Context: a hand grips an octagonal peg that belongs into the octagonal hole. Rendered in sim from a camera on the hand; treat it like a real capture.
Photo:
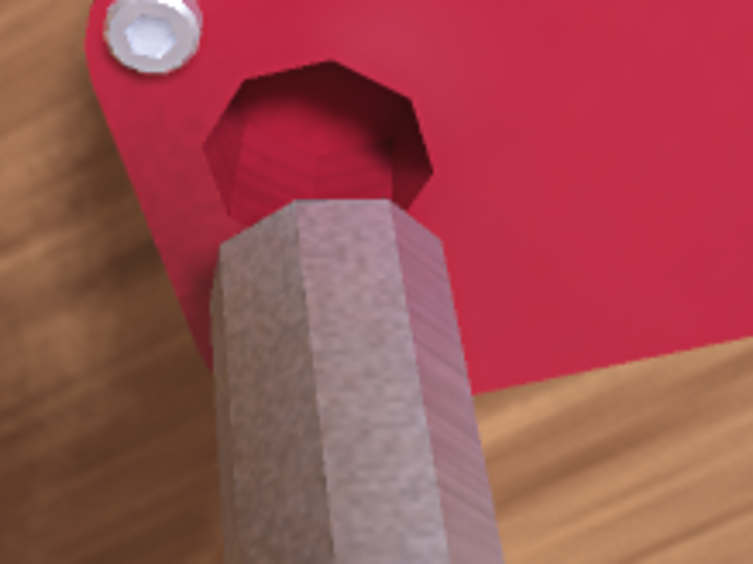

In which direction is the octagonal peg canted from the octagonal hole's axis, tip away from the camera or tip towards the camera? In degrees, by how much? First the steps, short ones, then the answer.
Tip at (325, 267)
10 mm back along its center line: (342, 410)
If it were straight, that would be at (314, 381)
The difference has a component of 32.4 px away from the camera
At about 13.33 px/mm, that's 32.4 / 13.33 = 2.4 mm
Its rear end leans asin(2.4 / 10) = 14° that way, so its tip points towards the camera
So: 14° towards
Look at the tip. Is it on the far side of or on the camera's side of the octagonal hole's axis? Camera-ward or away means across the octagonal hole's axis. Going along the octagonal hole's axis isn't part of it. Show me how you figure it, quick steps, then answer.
Tip at (325, 267), octagonal hole at (318, 159)
Gap along the axis ≈ 5.7 mm
Pushed straight in, it lands at (330, 210)
Its miss has a component of 49.7 px away from the camera
Scale that way ≈ 12.36 px/mm
Offset = 49.7 / 12.36 = 4.0 mm
So: far side
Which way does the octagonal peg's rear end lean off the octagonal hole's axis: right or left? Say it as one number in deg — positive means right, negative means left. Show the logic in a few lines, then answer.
Tip at (325, 267)
10 mm back along its center line: (342, 410)
If it were straight, that would be at (314, 381)
The difference has a component of 31.3 px right
At about 16.98 px/mm, that's 31.3 / 16.98 = 1.8 mm
Its rear end leans asin(1.8 / 10) = 10° that way, so its tip points left
So: +10
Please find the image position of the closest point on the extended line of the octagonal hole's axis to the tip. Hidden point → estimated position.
(312, 214)
